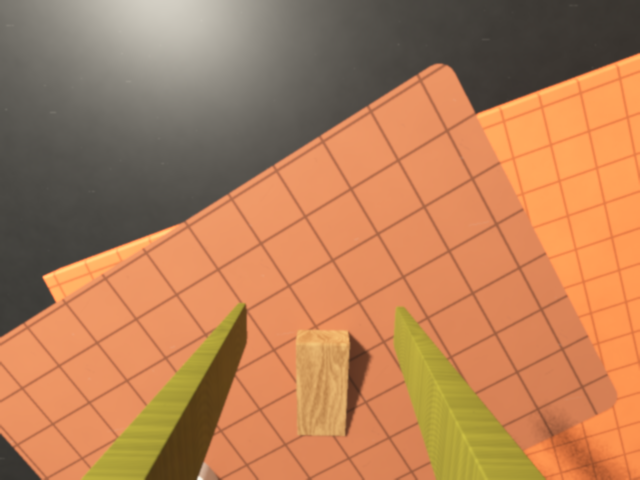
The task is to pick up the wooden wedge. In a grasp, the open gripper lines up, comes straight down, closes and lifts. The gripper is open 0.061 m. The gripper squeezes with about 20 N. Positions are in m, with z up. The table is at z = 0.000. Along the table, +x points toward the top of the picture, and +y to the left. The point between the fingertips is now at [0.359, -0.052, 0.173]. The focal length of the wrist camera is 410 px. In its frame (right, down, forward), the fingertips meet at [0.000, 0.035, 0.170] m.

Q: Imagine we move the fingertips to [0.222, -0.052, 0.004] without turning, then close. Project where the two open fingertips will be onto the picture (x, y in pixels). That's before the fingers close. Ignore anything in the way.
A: [288, 386] and [356, 388]

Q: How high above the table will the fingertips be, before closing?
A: 0.004 m

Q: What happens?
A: It's held firmly, and lifts cleanly.

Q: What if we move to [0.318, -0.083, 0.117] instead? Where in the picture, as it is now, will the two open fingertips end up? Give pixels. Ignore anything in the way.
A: [321, 348] and [429, 351]

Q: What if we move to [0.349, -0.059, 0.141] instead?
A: [273, 313] and [397, 316]
